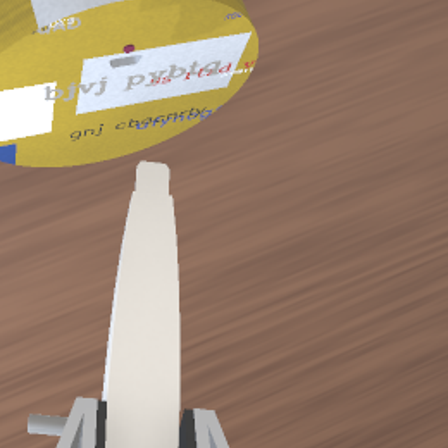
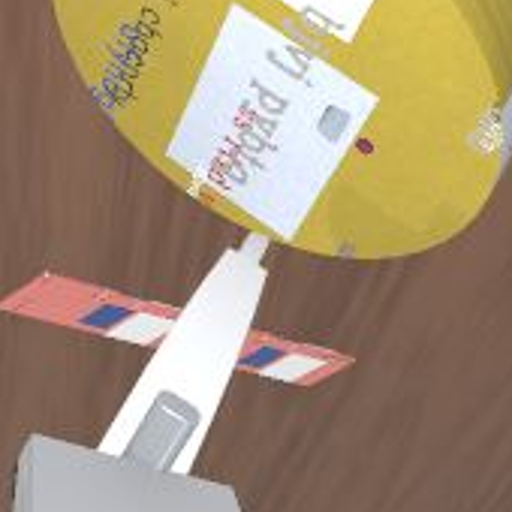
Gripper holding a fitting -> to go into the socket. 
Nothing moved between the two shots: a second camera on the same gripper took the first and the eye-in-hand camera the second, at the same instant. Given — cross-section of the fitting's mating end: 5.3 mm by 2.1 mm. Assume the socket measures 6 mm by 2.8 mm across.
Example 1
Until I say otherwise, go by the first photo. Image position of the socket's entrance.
(125, 61)
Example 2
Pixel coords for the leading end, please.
(152, 165)
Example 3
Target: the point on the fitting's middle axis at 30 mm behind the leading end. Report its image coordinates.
(142, 350)
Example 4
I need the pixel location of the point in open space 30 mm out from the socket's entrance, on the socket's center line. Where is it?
(178, 218)
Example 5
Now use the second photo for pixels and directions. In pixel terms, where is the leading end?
(253, 247)
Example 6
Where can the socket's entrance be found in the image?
(332, 123)
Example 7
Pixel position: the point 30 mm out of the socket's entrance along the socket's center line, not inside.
(194, 316)
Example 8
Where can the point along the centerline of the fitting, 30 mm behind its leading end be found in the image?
(152, 438)
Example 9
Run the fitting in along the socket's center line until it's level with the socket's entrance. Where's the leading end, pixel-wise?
(343, 120)
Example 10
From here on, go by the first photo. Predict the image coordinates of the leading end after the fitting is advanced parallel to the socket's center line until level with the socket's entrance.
(118, 60)
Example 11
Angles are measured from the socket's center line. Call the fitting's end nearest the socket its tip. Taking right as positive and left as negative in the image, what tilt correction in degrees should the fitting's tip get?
-18°
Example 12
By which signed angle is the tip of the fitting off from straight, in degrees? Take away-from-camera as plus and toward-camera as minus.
+11°
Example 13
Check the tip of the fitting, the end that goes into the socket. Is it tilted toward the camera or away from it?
Away from it
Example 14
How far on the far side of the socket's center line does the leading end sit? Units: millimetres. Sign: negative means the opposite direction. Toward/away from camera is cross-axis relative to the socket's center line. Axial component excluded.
-1.2
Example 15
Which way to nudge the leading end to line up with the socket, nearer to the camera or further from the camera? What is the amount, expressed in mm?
further, 1.2 mm
